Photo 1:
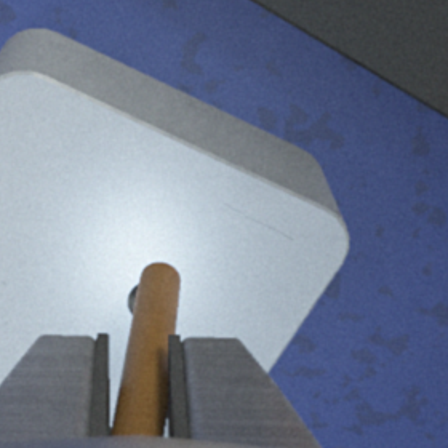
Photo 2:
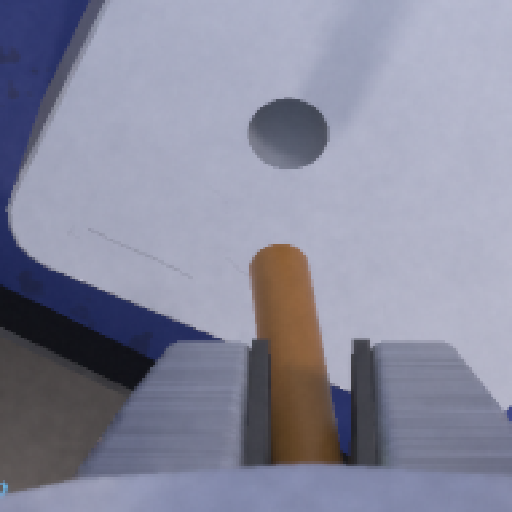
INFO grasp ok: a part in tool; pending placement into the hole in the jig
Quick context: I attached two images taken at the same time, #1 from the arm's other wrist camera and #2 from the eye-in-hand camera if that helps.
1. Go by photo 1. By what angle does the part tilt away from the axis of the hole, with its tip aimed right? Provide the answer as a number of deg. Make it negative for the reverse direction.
6
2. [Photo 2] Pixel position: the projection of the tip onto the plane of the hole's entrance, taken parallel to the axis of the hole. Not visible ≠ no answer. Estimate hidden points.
(280, 218)
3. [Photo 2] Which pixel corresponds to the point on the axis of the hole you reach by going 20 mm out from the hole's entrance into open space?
(284, 262)
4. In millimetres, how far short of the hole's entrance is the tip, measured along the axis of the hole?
8 mm
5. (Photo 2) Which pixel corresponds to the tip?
(279, 268)
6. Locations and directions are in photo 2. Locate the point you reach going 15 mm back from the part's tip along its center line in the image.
(295, 382)
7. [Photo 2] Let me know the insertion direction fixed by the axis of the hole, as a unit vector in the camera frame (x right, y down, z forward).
[0.00, -0.48, 0.88]
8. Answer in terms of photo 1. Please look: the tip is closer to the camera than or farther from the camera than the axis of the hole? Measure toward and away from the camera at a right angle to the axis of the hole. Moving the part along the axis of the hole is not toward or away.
closer
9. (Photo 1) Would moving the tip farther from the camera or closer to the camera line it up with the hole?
farther
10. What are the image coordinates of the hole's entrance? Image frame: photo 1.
(153, 302)
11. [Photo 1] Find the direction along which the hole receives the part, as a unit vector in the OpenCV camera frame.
[0.06, -0.33, 0.94]
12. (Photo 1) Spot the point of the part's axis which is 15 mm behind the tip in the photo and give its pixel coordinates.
(149, 353)
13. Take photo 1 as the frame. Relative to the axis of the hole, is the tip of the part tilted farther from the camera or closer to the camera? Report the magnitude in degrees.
2° farther
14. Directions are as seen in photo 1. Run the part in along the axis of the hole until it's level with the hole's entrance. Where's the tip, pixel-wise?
(158, 245)
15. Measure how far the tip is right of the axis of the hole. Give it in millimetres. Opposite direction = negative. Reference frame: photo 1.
1
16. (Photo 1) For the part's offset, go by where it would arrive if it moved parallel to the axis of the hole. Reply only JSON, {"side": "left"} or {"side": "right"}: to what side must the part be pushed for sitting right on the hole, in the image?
{"side": "left"}
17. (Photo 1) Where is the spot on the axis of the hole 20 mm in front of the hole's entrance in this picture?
(156, 404)
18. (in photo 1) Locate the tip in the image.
(160, 280)
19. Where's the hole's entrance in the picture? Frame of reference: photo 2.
(288, 134)
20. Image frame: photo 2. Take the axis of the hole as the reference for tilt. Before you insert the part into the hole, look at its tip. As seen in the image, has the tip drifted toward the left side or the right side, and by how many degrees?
The left side, 6 degrees
